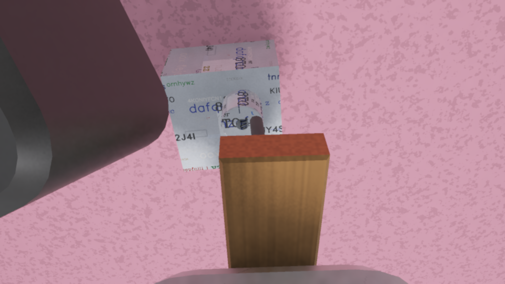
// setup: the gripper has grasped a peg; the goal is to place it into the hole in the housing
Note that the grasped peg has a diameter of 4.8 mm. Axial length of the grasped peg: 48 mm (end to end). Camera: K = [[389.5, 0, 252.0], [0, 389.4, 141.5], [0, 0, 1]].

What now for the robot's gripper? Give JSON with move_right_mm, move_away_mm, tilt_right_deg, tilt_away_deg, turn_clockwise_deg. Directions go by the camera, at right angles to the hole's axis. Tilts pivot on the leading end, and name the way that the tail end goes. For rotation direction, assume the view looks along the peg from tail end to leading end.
{"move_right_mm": -5.3, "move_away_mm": 7.3, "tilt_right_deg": -2, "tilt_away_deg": -1, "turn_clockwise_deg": 0}
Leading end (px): (256,121)
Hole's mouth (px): (242,124)
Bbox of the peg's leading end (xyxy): [249, 115, 262, 126]
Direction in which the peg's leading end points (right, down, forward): [-0.06, -0.60, 0.80]
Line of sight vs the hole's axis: 33.1 degrees
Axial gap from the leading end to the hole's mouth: 9.3 mm
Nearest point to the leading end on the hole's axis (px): (242,137)
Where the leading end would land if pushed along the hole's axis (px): (255,108)
